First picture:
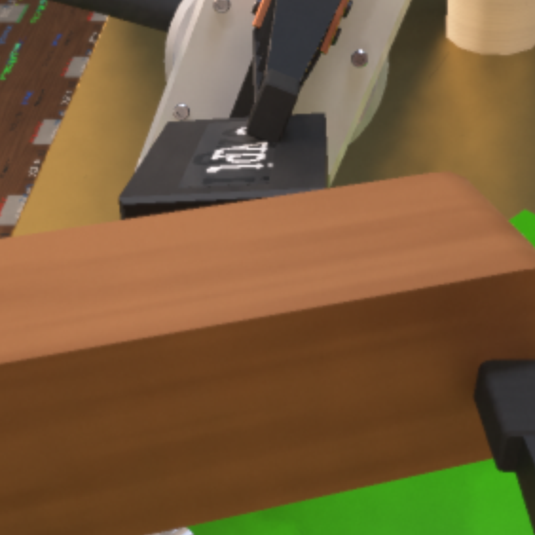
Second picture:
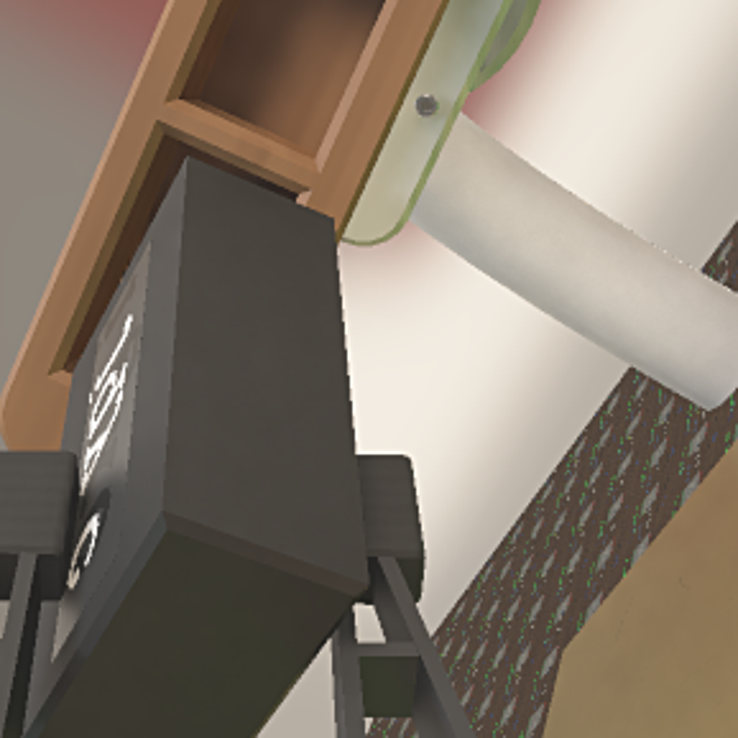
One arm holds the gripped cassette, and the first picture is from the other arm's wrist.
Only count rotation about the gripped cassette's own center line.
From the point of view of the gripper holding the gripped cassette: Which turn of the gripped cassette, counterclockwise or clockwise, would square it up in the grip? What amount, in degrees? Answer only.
25 deg counterclockwise

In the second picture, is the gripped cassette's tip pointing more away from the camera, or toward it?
Away
